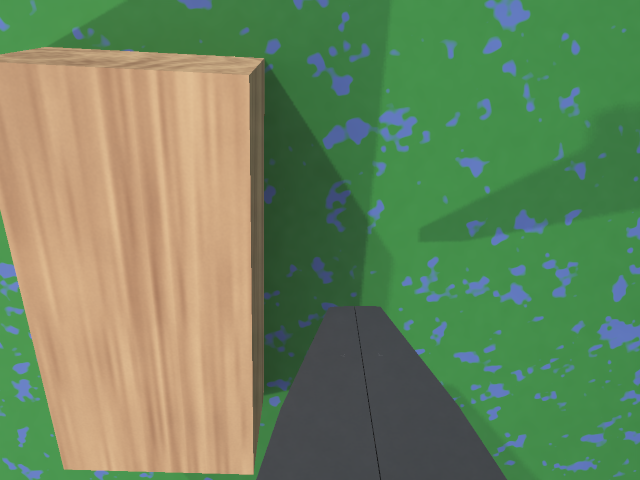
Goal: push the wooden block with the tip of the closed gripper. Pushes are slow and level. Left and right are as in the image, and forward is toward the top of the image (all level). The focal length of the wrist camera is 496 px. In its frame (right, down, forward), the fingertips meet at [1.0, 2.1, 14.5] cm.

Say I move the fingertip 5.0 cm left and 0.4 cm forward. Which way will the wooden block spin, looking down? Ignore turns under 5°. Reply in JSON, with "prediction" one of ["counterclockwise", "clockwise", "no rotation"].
{"prediction": "no rotation"}

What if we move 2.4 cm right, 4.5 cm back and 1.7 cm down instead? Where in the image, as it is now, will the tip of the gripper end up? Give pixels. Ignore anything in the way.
[413, 388]

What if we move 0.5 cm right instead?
[371, 311]
